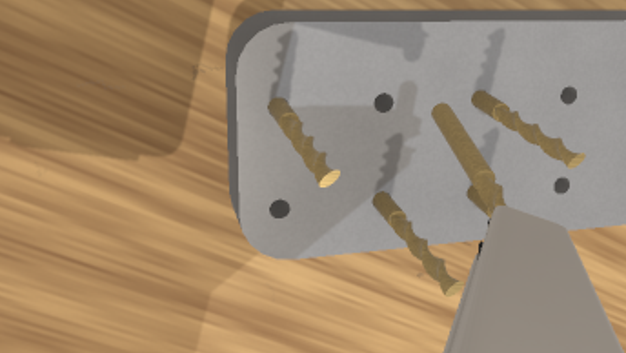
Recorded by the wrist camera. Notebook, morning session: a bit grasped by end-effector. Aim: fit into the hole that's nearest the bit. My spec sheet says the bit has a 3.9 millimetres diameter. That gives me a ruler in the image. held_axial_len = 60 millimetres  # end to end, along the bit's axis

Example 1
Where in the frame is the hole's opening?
[383, 103]
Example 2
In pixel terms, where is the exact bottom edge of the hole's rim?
[384, 112]
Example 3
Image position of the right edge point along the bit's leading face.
[451, 110]
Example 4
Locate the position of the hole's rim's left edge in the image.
[374, 104]
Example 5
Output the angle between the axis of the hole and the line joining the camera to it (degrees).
21
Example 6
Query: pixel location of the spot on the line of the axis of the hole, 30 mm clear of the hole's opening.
[430, 143]
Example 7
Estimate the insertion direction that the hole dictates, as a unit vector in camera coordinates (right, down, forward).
[-0.39, -0.29, 0.87]
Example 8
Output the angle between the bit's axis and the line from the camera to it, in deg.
29
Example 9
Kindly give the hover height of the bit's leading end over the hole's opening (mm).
22.0
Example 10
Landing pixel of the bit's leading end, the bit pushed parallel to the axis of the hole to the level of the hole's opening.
[405, 85]
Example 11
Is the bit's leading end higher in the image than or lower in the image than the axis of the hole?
higher
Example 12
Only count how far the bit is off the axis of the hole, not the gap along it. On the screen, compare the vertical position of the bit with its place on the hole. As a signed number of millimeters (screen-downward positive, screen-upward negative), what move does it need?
+3.3 mm
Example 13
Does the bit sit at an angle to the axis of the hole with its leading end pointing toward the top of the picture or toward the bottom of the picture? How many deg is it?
10 degrees up
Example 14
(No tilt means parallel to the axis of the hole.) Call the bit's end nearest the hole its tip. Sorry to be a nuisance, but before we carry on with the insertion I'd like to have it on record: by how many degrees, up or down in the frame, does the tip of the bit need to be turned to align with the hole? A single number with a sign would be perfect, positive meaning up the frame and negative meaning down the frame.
-10°
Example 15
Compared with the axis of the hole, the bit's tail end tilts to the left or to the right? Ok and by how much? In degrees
4 degrees left
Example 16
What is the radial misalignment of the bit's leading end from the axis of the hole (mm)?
5.8
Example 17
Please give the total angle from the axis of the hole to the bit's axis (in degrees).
11
